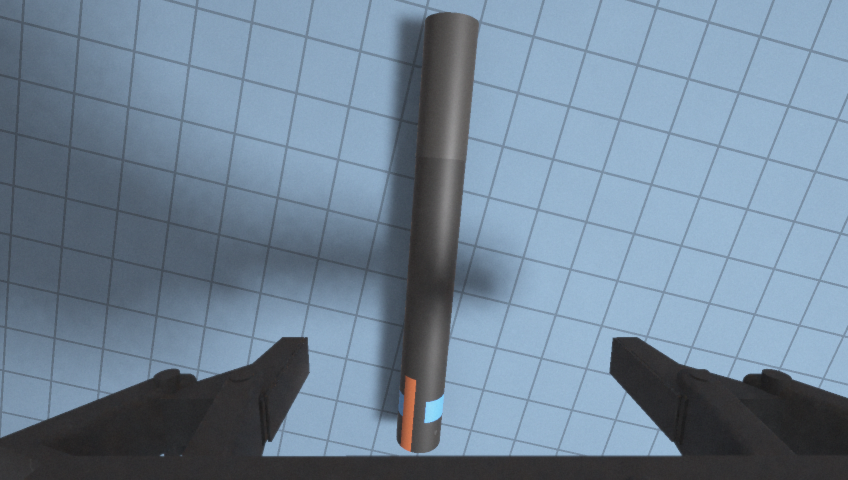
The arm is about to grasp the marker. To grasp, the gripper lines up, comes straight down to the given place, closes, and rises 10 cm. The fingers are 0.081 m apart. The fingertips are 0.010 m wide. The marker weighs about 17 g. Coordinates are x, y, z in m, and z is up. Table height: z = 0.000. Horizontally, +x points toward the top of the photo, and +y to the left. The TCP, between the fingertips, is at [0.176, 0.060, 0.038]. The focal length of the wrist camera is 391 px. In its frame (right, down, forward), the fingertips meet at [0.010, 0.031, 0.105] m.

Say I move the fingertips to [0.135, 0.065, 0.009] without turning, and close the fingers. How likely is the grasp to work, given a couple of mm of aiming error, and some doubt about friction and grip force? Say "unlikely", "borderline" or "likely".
borderline
